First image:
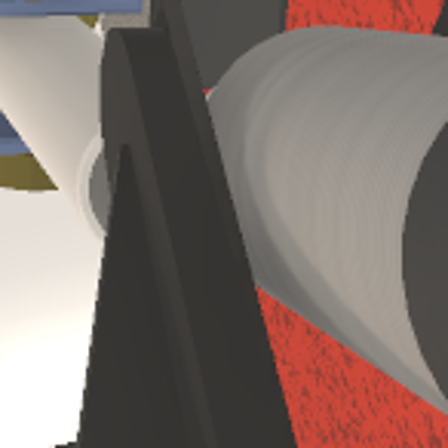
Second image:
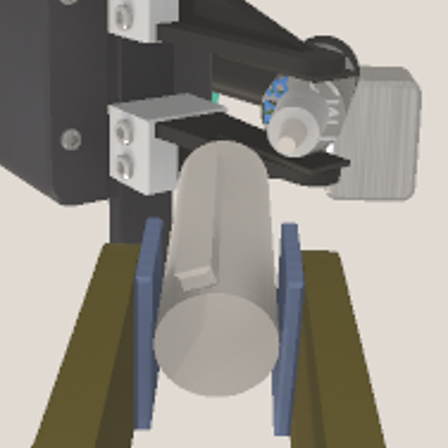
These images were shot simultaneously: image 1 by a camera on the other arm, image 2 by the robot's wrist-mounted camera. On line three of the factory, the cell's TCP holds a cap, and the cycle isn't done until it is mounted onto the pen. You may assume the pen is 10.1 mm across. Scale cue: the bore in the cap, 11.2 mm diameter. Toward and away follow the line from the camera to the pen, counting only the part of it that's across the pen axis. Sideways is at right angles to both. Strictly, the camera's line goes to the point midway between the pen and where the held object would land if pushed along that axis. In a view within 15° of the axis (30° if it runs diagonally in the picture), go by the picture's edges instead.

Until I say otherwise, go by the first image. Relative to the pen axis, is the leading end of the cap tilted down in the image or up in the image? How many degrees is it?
down, 8 degrees
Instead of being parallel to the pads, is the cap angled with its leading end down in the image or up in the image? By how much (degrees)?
0 degrees
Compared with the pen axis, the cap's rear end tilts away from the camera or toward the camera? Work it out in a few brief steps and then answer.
Leading end at (154, 186)
30 mm back along its center line: (63, 88)
If it were straight, that would be at (83, 144)
The difference has a component of 41.6 px toward the camera
At about 9.72 px/mm, that's 41.6 / 9.72 = 4.3 mm
Its rear end leans asin(4.3 / 30) = 8° that way, so its leading end points away from the camera
Answer: toward
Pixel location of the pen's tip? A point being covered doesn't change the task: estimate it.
(223, 128)
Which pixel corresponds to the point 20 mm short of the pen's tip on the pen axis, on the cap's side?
(153, 103)
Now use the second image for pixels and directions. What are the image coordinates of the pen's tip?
(286, 145)
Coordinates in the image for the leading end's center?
(223, 181)
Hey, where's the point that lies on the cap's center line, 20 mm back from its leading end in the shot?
(221, 242)
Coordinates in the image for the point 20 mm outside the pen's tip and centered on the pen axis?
(266, 184)
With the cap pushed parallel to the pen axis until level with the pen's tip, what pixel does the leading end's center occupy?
(246, 146)
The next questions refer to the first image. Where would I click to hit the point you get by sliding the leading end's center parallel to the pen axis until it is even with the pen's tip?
(219, 225)
